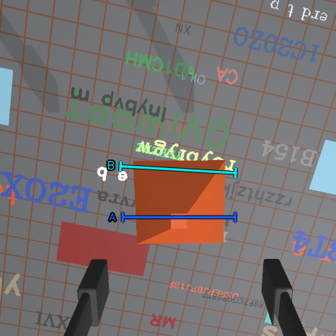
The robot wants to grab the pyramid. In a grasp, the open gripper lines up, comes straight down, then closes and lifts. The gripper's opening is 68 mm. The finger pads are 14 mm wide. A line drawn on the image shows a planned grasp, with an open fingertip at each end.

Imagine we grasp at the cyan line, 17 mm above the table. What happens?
The fingers miss it, and close on air.
